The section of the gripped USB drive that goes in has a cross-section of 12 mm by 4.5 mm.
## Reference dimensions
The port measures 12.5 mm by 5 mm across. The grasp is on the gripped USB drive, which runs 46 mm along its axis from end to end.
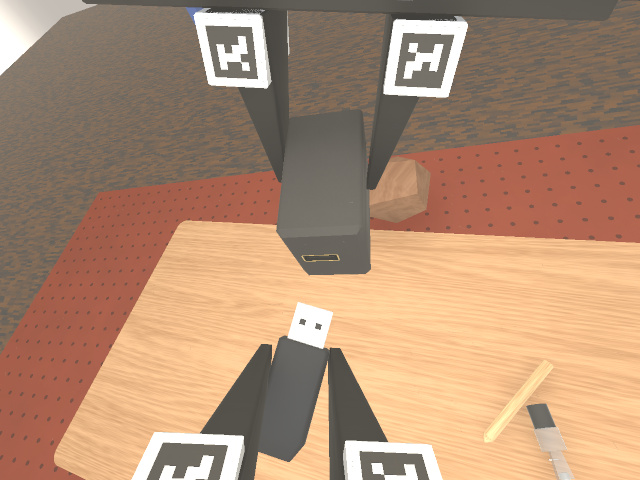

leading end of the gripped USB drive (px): (315,306)
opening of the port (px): (320,258)
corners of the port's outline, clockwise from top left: (302,256), (336,254), (338,259), (305,260)
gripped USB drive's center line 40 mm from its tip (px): (279,433)
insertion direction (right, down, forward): [0.05, -0.92, 0.40]
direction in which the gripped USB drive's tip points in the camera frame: [0.28, -0.94, 0.17]
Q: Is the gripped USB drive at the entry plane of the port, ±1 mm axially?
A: no
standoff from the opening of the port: 19 mm
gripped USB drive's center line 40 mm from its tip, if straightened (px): (308,447)
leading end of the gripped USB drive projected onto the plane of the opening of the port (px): (318,253)
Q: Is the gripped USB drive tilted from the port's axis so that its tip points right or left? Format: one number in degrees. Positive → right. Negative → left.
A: 13.3
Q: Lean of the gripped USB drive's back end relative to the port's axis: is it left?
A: yes
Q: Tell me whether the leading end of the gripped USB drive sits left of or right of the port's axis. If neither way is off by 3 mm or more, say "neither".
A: neither
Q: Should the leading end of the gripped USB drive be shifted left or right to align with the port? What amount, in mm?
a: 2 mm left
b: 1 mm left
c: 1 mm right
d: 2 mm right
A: c
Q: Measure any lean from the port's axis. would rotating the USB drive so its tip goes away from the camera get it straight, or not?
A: yes
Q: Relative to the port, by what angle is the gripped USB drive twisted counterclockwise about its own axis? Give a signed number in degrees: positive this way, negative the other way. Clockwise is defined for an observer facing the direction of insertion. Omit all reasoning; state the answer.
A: -10.4
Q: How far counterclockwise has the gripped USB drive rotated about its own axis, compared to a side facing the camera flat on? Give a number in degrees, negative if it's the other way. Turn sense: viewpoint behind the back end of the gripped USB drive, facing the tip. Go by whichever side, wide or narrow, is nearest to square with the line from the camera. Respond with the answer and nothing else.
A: 3.7
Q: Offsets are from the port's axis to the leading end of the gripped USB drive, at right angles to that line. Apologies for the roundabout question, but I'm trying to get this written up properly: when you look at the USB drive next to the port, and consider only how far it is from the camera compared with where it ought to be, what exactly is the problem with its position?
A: It's too close to the camera
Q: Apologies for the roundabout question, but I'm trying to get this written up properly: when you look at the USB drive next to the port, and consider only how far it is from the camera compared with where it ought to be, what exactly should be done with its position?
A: Move it farther from the camera
